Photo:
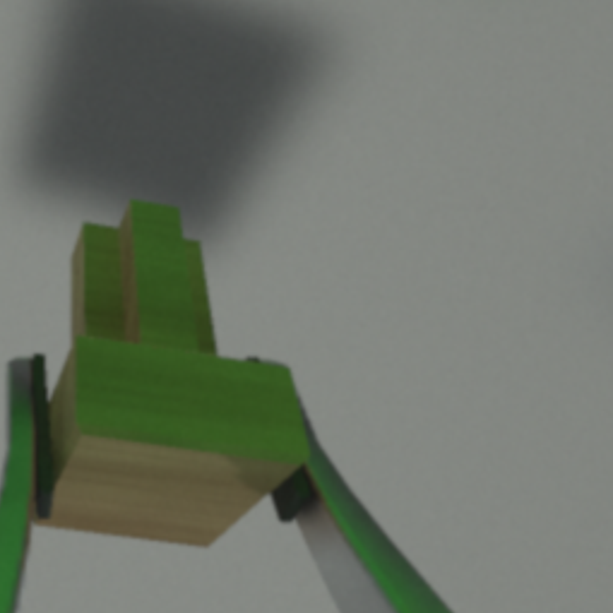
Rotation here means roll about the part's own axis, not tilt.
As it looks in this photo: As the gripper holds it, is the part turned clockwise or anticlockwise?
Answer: clockwise
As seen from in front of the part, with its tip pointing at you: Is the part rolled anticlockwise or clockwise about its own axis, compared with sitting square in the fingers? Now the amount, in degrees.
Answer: 8° anticlockwise
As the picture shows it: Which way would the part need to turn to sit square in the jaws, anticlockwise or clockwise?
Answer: anticlockwise
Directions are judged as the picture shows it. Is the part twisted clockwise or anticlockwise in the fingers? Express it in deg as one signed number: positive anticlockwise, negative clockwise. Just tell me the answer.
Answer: -8
